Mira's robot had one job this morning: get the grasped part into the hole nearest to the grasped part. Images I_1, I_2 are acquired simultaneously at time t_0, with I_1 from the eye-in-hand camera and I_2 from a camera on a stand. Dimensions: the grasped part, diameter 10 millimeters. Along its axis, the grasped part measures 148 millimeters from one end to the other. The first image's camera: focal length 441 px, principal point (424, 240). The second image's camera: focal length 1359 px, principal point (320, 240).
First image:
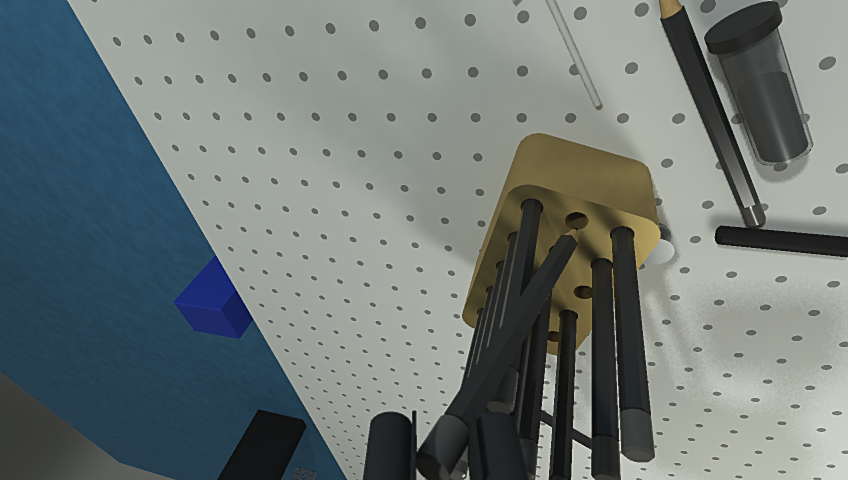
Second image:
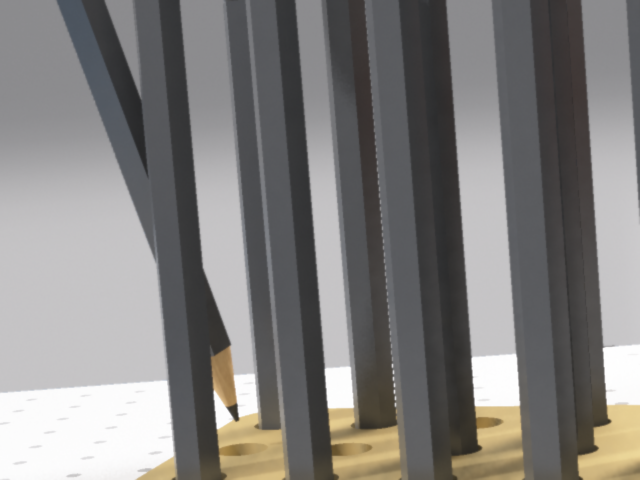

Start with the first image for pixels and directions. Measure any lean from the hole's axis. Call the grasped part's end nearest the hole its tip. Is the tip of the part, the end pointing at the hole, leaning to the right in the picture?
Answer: Yes
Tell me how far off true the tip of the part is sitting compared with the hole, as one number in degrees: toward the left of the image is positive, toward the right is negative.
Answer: -12.4°
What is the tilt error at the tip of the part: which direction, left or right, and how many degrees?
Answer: Right, 12.4°
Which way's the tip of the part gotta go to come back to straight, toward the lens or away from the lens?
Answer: Toward
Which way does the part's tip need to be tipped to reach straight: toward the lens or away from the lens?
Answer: Toward the lens, by 14.1°.
